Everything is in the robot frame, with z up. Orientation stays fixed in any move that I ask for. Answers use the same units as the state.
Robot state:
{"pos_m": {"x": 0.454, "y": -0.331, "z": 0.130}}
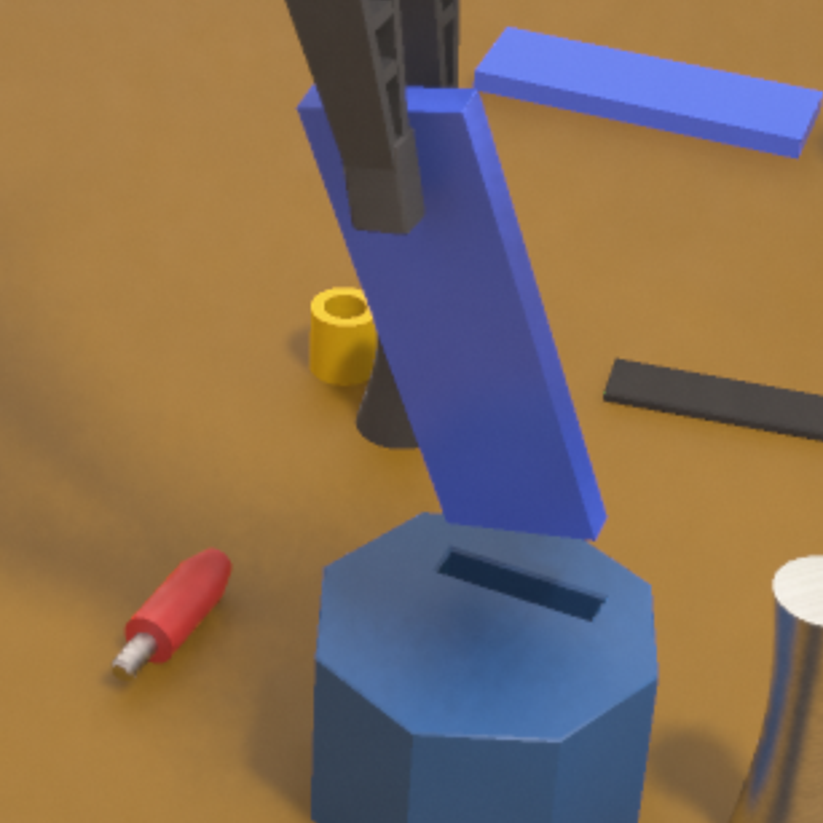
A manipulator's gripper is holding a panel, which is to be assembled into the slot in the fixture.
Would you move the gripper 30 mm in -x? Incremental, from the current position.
{"x": -0.030, "y": 0.000, "z": 0.000}

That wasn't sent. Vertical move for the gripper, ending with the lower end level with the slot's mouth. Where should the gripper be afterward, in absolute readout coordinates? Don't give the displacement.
{"x": 0.454, "y": -0.331, "z": 0.115}
